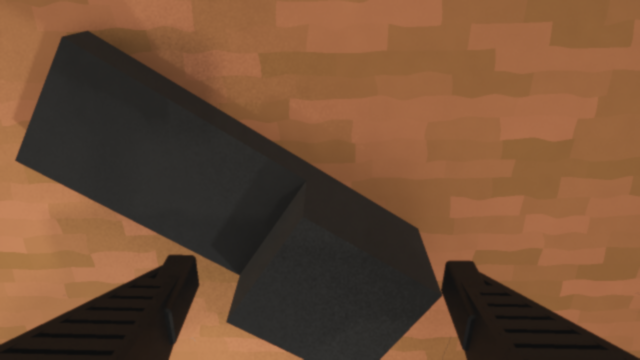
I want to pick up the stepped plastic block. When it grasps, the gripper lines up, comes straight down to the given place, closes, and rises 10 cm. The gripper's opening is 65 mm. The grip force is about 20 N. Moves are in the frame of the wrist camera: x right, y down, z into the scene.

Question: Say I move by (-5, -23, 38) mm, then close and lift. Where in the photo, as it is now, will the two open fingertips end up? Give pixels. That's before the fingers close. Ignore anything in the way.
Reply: (214, 183) and (398, 186)

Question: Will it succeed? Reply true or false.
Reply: false

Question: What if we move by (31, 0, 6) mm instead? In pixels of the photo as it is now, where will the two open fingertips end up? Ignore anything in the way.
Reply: (314, 266) and (546, 270)

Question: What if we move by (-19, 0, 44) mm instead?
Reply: (178, 245) and (356, 249)

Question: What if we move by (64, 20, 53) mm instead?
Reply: (402, 292) and (570, 296)

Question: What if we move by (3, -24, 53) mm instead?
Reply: (243, 180) and (411, 184)

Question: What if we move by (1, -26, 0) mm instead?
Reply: (203, 173) and (447, 178)

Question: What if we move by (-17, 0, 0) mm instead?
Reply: (132, 270) and (377, 275)
